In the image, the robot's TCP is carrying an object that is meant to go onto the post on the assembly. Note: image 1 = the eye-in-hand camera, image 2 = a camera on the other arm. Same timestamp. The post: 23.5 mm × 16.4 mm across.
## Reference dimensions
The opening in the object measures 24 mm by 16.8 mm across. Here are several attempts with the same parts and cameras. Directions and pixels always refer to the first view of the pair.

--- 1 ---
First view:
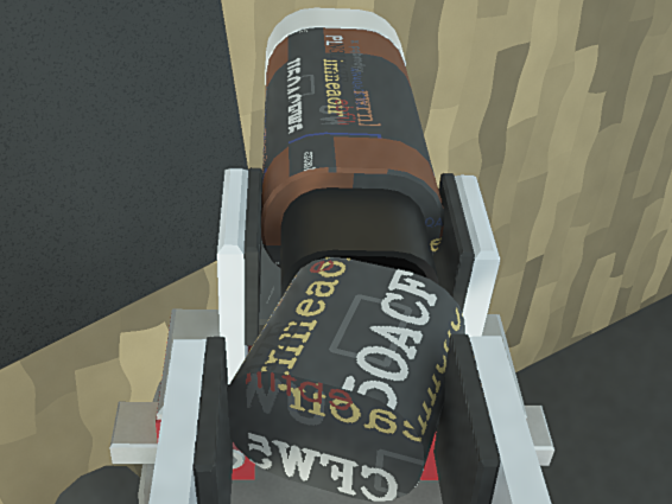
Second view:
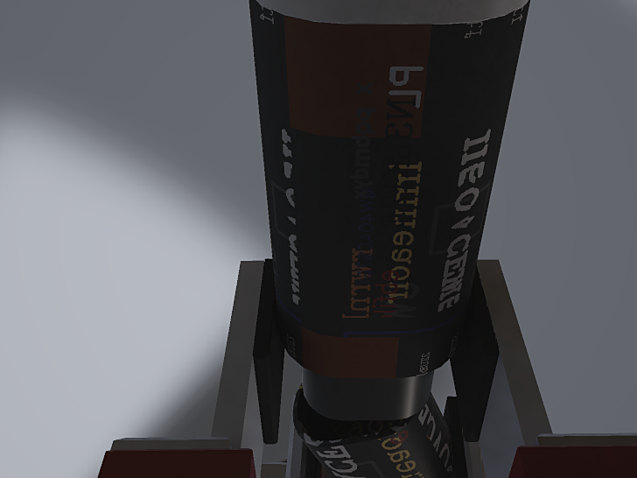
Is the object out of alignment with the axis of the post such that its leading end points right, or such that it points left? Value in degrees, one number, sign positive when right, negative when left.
+21
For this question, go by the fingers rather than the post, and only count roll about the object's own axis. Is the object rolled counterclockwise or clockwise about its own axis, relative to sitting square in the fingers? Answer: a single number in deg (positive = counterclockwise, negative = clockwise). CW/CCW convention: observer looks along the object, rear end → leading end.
0
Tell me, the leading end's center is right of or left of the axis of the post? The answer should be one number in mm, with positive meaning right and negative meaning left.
+1.9
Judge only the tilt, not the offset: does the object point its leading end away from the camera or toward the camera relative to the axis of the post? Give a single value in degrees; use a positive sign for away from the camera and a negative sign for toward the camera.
+3
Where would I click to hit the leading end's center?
[375, 317]
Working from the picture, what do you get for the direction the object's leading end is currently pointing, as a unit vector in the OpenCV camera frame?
[0.32, -0.57, 0.76]

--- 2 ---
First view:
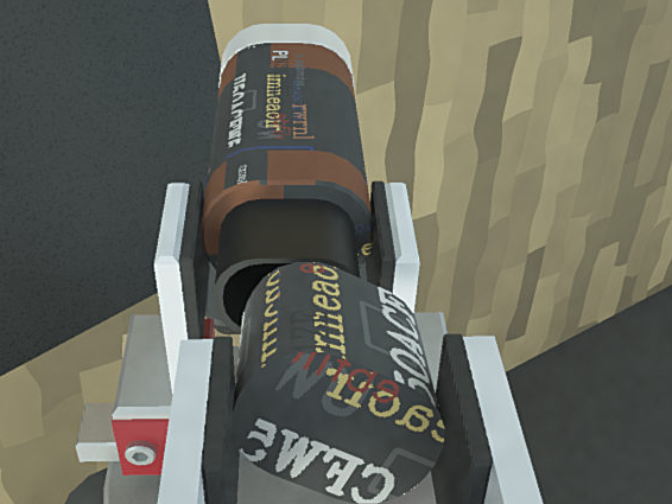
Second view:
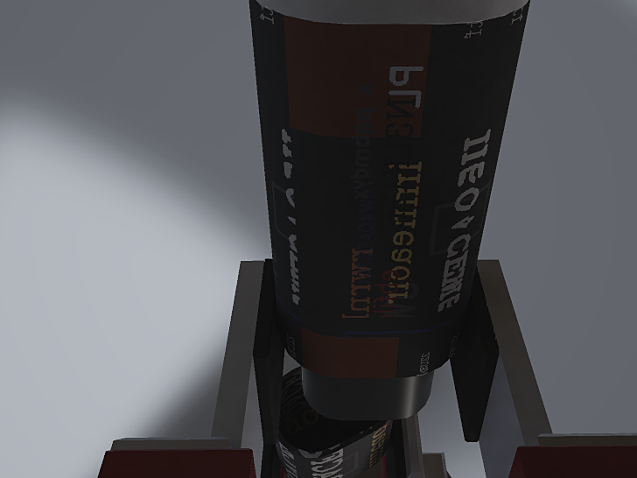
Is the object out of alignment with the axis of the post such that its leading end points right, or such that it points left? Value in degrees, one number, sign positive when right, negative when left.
0
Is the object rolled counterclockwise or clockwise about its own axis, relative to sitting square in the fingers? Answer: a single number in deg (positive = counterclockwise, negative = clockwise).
-27
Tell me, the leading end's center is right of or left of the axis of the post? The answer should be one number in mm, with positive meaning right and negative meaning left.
+6.4
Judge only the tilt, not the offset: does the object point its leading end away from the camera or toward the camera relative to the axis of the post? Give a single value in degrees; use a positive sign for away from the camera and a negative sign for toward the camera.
+12
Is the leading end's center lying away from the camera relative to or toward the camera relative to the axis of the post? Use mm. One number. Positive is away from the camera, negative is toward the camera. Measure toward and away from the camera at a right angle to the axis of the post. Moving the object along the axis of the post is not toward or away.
-3.3
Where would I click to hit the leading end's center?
[331, 330]
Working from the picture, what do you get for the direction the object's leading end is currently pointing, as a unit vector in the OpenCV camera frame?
[-0.03, -0.44, 0.90]
